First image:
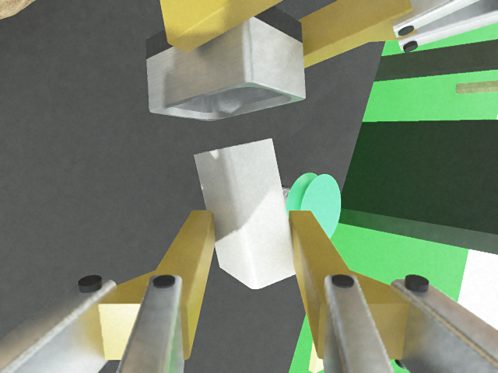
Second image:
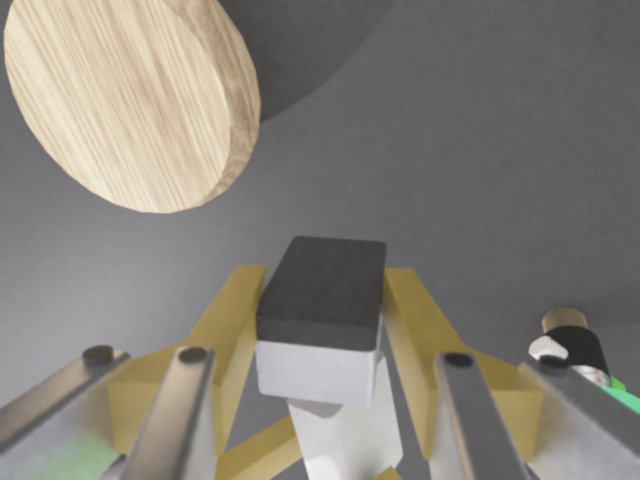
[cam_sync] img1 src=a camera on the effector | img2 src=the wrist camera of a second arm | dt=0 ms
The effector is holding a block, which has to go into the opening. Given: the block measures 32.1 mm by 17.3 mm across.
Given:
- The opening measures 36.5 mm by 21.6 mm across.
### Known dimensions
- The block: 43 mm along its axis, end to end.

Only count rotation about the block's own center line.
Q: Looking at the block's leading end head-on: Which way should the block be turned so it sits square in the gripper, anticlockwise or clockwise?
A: Clockwise
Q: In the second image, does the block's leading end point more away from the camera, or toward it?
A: Toward
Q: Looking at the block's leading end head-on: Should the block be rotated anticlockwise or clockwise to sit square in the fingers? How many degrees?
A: Clockwise, 25°
